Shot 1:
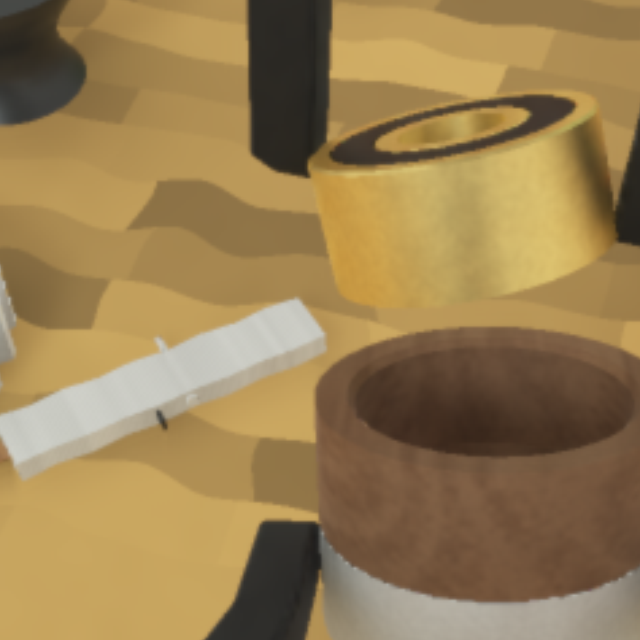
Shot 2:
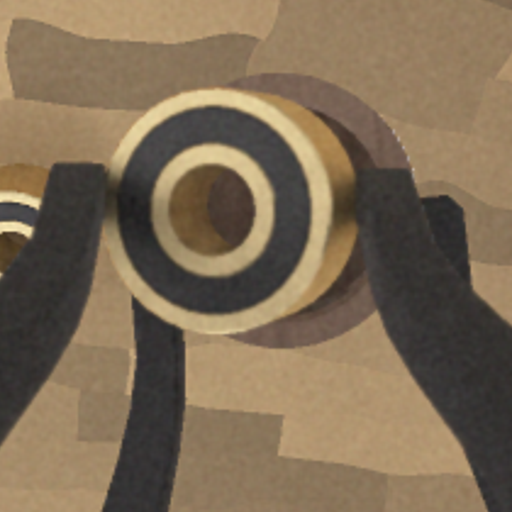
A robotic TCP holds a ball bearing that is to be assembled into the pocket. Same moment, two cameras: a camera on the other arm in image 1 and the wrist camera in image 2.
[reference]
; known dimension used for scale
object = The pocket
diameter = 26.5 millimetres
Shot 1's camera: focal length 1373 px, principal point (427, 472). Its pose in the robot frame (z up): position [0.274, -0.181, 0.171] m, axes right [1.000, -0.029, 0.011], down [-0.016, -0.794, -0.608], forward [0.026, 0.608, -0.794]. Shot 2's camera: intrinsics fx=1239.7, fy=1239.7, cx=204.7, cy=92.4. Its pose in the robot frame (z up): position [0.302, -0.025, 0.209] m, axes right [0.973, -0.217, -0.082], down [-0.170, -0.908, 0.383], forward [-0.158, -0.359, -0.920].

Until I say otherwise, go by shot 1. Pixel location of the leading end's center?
(475, 255)
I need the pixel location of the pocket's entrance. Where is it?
(494, 391)
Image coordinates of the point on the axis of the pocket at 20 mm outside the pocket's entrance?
(498, 183)
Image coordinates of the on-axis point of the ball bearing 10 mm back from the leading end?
(455, 147)
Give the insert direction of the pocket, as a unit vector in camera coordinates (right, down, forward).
[0.00, 0.89, 0.46]
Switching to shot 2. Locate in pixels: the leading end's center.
(247, 205)
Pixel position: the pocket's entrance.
(278, 209)
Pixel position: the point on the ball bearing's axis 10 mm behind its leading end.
(217, 209)
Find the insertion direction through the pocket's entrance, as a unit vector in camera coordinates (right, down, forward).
[0.17, 0.04, 0.98]
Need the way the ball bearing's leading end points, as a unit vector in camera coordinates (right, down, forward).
[0.36, 0.05, 0.93]
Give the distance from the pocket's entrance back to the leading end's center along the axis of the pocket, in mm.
13
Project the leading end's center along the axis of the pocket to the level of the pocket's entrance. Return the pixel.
(261, 201)
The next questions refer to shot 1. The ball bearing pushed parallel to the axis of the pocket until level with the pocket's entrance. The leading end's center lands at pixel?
(474, 385)
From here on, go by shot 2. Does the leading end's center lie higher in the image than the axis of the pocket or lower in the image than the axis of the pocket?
higher
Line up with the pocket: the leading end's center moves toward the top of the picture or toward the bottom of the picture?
down
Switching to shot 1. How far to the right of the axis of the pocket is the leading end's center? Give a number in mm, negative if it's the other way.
-2
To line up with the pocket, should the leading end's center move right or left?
right
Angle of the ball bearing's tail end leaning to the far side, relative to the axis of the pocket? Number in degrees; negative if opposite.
1.5
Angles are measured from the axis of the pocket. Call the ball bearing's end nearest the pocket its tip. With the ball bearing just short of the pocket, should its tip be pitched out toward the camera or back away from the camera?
Back away from the camera
